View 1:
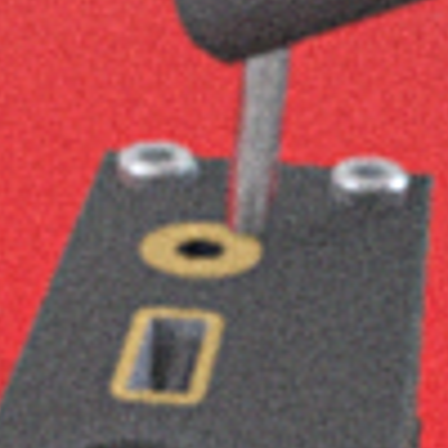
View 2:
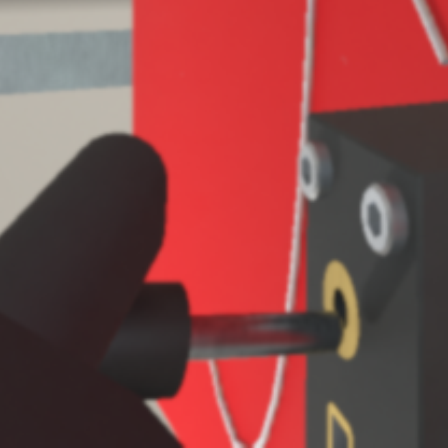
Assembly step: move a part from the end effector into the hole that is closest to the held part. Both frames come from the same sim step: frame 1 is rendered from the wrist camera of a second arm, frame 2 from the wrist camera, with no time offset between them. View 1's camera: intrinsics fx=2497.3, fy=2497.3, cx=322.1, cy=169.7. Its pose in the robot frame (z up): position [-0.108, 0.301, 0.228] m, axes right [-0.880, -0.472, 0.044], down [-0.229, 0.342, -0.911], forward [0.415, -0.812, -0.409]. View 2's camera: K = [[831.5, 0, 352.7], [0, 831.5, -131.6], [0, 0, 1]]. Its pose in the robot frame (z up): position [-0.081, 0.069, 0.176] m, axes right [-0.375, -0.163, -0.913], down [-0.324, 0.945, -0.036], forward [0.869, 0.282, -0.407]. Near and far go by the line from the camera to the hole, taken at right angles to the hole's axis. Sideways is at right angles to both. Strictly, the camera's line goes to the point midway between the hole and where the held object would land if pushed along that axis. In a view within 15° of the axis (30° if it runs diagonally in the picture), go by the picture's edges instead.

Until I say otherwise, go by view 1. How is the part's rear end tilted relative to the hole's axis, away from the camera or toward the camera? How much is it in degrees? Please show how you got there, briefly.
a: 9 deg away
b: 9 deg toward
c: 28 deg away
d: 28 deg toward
Tip at (247, 234)
10 mm back along its center line: (260, 116)
If it were straight, that would be at (251, 121)
The difference has a component of 7.8 px away from the camera
At about 4.88 px/mm, that's 7.8 / 4.88 = 1.6 mm
Its rear end leans asin(1.6 / 10) = 9° that way, so its tip points toward the camera
Final answer: a
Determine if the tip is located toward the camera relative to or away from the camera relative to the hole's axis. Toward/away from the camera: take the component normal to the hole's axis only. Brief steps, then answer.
View 1: tip at (247, 234), hole at (200, 249)
View 2: tip at (338, 331), hole at (340, 308)
Let g be the gap along the axis, d the offset away from view 1's camera, and s the offset to the right in view 1
s ≈ 3.8 mm
In view 1 it looks 1.3 mm out along the axis: 0.9 g + 0.44 d = 1.3
In view 2 it looks 2.1 mm across the axis (down is positive): -0.95 d + 0.32 s = 2.1
Solving: g = 1.9 mm, d = -0.9 mm
Final answer: Toward
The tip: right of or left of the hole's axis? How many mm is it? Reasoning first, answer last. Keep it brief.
Tip at (247, 234), hole at (200, 249)
Gap along the axis ≈ 1.9 mm
Pushed straight in, it lands at (246, 255)
Its miss has a component of 46.0 px right
Scale that way ≈ 12.21 px/mm
Offset = 46.0 / 12.21 = 3.8 mm
Final answer: Right, 3.8 mm
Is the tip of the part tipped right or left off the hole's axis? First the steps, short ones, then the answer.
Tip at (247, 234)
10 mm back along its center line: (260, 116)
If it were straight, that would be at (251, 121)
The difference has a component of 8.9 px right
At about 12.47 px/mm, that's 8.9 / 12.47 = 0.7 mm
Its rear end leans asin(0.7 / 10) = 4° that way, so its tip points left
Final answer: Left
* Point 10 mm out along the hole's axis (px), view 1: (203, 138)
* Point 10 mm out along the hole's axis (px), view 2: (254, 325)
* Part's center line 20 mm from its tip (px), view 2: (153, 339)
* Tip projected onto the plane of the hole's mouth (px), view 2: (354, 328)
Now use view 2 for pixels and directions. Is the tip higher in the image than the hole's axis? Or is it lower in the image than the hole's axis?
Lower
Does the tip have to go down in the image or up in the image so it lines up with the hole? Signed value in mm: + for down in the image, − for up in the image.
-2.1
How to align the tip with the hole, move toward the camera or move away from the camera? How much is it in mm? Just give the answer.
Away, 3.3 mm
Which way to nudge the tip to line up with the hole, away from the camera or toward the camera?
Away
